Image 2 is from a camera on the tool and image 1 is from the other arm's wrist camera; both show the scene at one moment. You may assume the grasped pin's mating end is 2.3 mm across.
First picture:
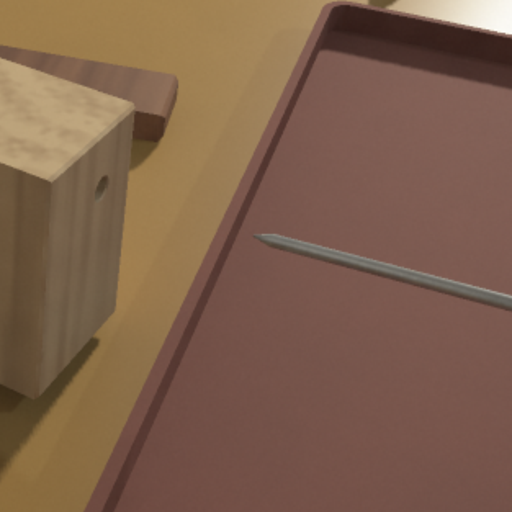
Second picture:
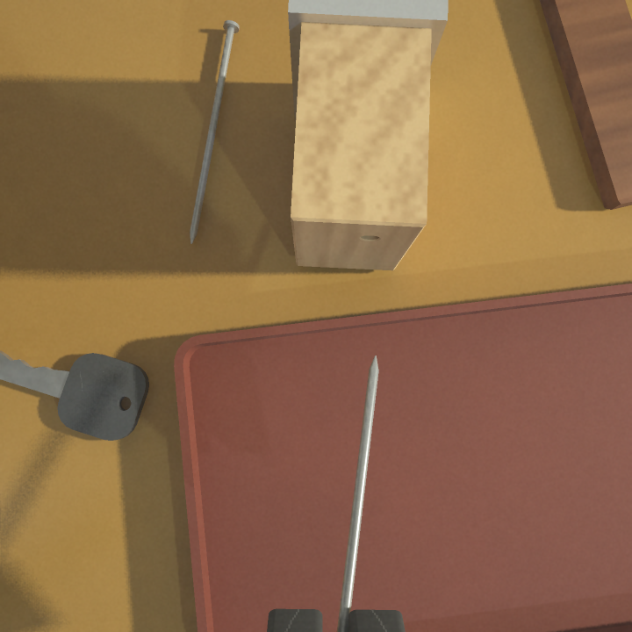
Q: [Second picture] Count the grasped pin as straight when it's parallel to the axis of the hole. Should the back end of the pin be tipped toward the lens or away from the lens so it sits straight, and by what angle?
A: Away from the lens, 11°
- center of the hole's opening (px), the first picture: (101, 188)
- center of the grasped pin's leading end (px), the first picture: (253, 235)
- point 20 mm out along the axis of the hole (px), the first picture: (206, 228)
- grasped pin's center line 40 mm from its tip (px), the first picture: (495, 299)
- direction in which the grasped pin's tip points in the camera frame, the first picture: [-0.81, -0.18, 0.56]
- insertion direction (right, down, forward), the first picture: [-0.87, -0.31, 0.39]
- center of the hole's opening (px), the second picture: (370, 238)
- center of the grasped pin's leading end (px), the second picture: (375, 355)
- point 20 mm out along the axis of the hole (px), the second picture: (366, 323)
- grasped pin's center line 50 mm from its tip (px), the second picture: (346, 595)
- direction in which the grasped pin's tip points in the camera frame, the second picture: [0.15, -0.94, 0.31]
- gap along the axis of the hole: 27 mm
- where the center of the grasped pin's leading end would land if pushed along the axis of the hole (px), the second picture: (379, 238)
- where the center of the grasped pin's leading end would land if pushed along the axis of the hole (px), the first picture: (108, 181)
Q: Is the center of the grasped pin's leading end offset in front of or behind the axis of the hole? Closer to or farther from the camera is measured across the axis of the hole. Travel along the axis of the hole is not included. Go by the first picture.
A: behind
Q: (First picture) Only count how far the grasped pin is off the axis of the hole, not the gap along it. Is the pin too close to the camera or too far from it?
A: Too far
